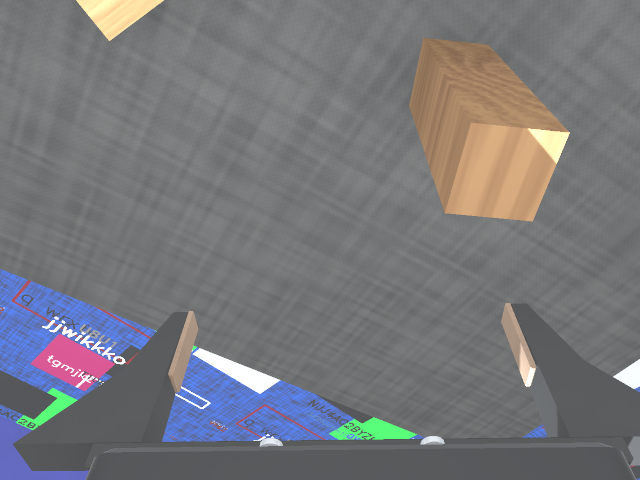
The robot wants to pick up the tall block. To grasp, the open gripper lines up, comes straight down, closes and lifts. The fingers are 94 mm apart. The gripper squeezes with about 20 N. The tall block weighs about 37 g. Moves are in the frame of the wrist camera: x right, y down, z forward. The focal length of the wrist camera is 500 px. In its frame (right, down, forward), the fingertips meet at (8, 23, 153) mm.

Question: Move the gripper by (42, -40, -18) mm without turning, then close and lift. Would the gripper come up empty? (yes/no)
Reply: yes
